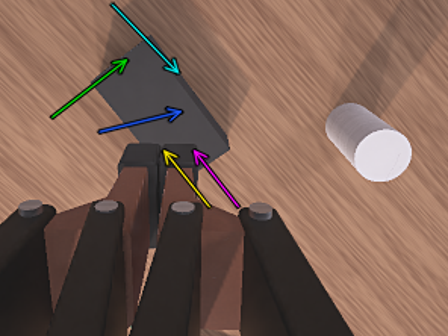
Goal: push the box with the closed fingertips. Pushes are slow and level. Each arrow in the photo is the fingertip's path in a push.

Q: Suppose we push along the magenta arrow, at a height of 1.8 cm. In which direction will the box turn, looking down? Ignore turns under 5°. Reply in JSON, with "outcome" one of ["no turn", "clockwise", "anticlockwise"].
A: {"outcome": "no turn"}
